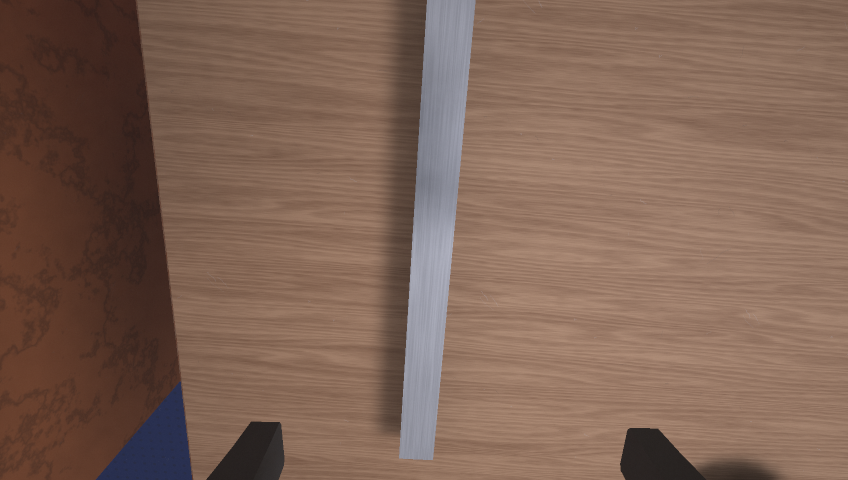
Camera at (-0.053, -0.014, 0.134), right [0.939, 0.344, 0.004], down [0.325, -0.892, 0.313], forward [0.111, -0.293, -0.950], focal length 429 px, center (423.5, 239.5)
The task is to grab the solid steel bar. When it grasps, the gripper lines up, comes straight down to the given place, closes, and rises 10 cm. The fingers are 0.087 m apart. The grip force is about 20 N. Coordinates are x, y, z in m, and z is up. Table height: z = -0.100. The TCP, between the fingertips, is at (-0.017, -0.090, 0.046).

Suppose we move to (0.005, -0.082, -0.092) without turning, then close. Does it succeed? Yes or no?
Yes

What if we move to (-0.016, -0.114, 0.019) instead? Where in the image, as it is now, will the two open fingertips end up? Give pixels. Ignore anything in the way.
(292, 435) and (554, 440)

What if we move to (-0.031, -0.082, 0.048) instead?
(229, 404) and (590, 410)

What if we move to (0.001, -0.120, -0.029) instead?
(356, 375) and (551, 378)
